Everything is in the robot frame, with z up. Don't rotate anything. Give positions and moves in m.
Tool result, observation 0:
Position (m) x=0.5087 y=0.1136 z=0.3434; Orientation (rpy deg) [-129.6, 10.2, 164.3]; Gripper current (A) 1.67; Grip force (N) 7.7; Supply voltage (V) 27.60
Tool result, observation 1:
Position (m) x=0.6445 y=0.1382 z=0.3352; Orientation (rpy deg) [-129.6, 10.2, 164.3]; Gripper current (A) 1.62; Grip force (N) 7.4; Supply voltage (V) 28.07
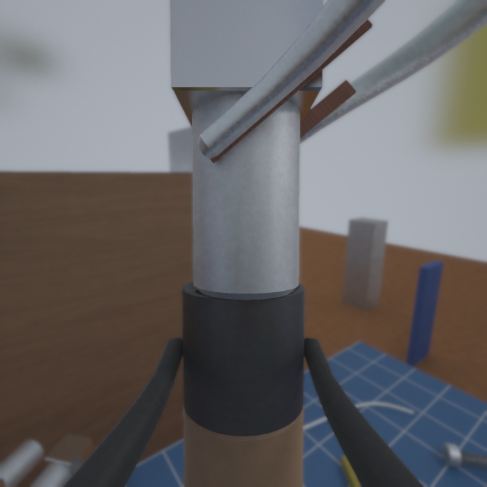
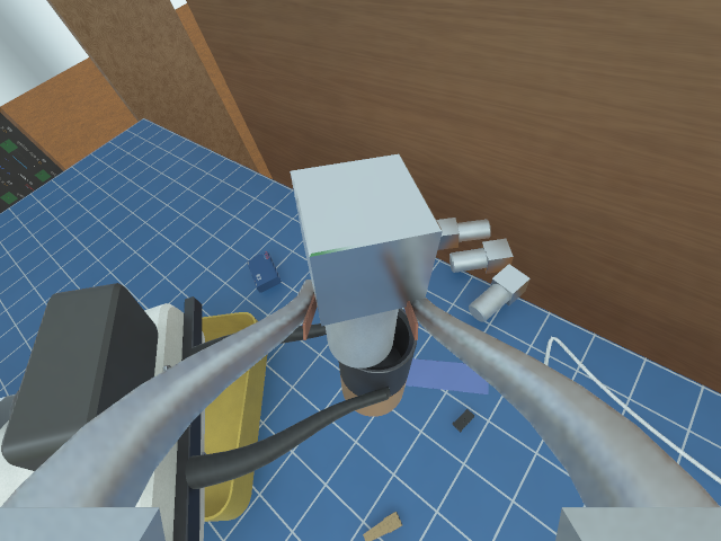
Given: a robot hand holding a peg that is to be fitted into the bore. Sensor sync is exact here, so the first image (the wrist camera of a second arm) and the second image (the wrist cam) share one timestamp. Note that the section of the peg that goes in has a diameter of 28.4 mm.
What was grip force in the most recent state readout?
7.4 N

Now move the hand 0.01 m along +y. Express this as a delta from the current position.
x=0.0000 y=0.0100 z=0.0000

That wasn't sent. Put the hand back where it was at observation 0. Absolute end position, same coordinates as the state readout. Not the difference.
x=0.5087 y=0.1136 z=0.3434
